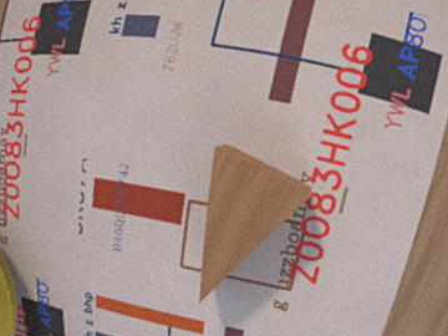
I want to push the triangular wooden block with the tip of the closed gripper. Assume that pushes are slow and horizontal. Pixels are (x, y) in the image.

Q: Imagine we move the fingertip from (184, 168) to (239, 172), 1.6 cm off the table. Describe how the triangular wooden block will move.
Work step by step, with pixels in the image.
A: In the image, it goes mostly right.
The center of mass is at (244, 211).
The push's line passes above the center of mass.
Pushing right, above the center of mass, turns it clockwise.
Answer: It slides, and turns clockwise by about 25° (seen from above).
